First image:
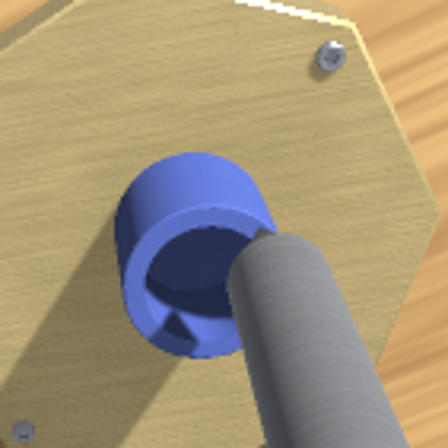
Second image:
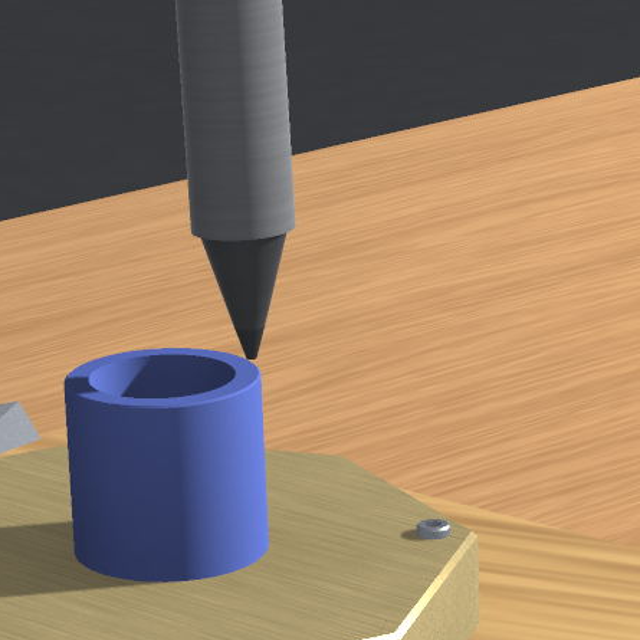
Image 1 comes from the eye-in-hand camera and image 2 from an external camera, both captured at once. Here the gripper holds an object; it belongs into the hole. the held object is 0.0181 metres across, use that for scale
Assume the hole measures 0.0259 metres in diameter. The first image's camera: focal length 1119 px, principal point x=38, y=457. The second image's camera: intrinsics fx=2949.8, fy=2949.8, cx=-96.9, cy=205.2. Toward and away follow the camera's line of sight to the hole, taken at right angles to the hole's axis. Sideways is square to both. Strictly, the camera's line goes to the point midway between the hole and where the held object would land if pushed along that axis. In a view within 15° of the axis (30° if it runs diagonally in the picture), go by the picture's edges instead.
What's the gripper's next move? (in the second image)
Shift the object 16 mm left. Then guide it straight in.
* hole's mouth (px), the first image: x=206, y=285
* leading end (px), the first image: x=260, y=231
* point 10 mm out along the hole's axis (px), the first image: x=213, y=307
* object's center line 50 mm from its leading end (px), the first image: x=301, y=350
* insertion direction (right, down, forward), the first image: [0.00, -0.55, 0.83]
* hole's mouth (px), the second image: x=161, y=376
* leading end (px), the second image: x=251, y=358
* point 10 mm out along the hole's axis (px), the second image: x=158, y=321
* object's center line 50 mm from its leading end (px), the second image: x=233, y=77
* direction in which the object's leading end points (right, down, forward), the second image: [0.09, 0.98, 0.20]
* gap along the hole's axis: 2 mm
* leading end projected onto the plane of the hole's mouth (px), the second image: x=252, y=371
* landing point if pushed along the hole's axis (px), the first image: x=258, y=226

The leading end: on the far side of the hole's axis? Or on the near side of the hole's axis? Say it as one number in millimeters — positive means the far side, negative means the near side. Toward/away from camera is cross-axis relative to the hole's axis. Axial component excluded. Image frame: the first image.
-8

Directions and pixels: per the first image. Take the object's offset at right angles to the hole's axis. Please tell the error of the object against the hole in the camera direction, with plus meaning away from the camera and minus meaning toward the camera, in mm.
-8 mm
